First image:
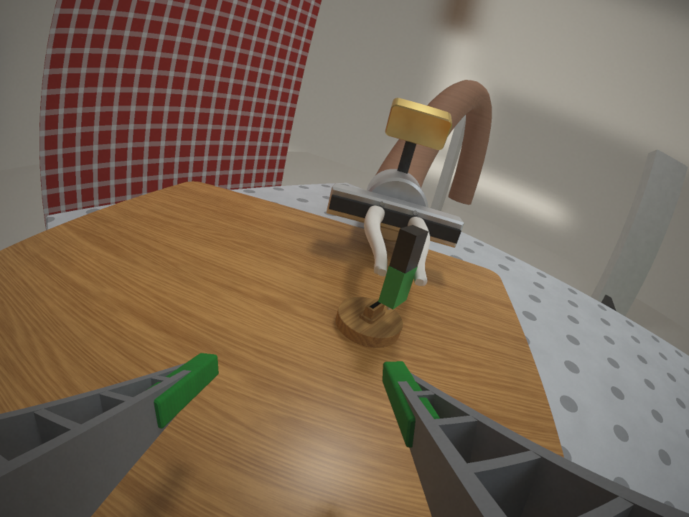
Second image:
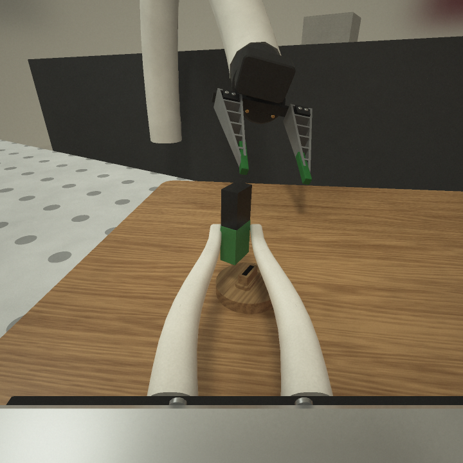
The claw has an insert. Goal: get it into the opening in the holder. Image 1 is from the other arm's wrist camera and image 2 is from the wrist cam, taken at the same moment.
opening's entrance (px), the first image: (375, 304)
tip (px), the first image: (390, 308)
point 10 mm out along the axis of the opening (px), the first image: (379, 292)
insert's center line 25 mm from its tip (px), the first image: (400, 275)
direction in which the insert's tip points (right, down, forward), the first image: [-0.20, 0.89, 0.40]
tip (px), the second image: (234, 263)
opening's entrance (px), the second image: (248, 270)
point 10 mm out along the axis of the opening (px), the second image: (248, 258)
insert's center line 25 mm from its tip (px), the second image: (235, 231)
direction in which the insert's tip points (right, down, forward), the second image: [-0.02, 0.88, 0.47]
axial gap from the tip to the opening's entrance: 3 mm
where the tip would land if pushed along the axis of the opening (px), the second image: (234, 266)
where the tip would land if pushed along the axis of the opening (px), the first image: (388, 311)

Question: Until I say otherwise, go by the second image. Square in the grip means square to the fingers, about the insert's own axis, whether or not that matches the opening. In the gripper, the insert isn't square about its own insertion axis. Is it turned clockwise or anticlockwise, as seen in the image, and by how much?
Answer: clockwise, 31°

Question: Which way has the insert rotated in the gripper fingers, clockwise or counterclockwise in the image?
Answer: Clockwise

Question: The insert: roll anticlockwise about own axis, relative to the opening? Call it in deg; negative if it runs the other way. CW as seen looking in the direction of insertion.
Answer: -2

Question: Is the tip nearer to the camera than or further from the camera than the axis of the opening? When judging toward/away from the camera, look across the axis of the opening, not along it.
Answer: further

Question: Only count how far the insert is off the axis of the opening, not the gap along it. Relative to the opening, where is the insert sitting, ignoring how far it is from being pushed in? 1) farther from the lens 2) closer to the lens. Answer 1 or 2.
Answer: 1

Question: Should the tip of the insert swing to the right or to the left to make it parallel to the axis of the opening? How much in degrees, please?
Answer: 1° right

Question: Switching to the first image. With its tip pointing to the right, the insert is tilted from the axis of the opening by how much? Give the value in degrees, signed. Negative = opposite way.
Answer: 1

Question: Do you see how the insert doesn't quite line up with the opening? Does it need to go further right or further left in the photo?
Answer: It needs to go further left.
